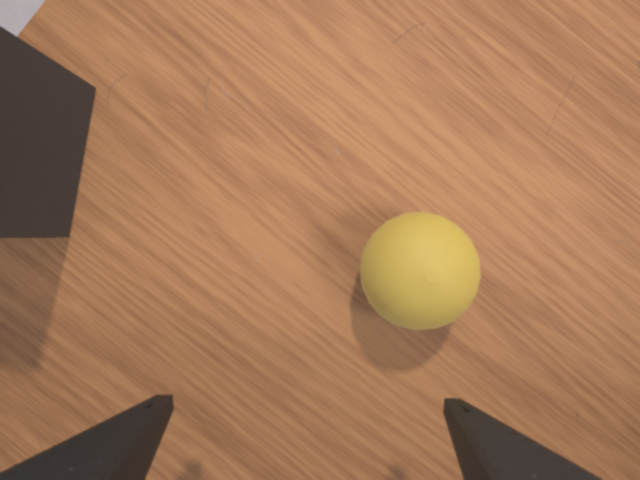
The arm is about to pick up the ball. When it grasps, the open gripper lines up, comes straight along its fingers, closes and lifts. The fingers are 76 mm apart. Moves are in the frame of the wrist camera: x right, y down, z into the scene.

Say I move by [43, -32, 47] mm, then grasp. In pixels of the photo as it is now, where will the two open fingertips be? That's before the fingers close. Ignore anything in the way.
[324, 274] and [521, 275]

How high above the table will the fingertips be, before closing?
14 mm

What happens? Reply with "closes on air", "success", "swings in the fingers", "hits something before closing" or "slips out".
success

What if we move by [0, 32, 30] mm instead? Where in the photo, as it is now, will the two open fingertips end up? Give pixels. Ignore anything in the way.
[201, 462] and [419, 466]

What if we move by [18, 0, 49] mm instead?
[259, 356] and [453, 358]

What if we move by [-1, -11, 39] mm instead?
[207, 332] and [412, 334]

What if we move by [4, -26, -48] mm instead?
[102, 354] and [544, 360]
